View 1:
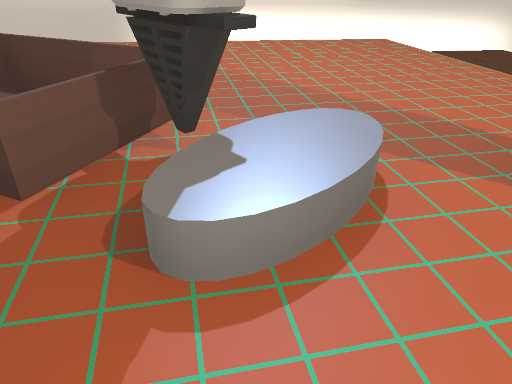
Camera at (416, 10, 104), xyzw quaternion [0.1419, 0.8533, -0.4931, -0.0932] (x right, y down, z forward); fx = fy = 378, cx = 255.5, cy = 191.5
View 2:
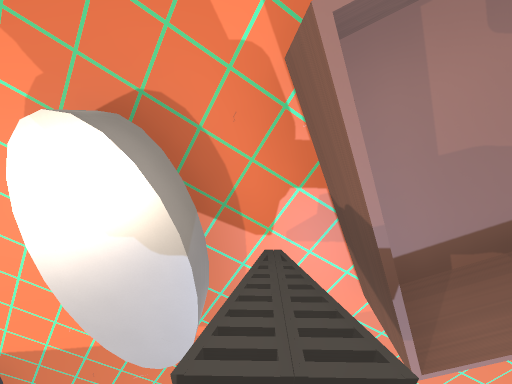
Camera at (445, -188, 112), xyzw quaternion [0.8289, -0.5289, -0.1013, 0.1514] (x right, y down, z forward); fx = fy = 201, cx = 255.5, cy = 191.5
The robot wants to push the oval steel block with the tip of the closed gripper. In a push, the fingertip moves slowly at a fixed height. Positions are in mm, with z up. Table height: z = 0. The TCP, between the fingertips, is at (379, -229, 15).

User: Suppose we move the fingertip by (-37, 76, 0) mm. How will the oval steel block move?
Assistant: It slides along with almost no turn.

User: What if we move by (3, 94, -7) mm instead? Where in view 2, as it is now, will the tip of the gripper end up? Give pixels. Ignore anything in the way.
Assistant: (119, 182)
